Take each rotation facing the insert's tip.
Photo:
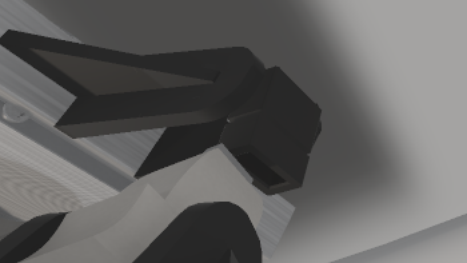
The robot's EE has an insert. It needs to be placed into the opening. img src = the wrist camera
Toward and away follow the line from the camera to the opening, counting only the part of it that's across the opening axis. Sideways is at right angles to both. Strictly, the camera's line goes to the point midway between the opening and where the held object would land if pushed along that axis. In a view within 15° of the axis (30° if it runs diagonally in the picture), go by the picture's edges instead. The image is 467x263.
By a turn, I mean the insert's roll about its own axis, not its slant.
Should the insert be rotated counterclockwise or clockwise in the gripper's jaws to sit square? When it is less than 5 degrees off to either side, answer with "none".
Counterclockwise
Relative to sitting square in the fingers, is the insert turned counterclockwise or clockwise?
Clockwise
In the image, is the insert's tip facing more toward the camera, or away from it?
Away
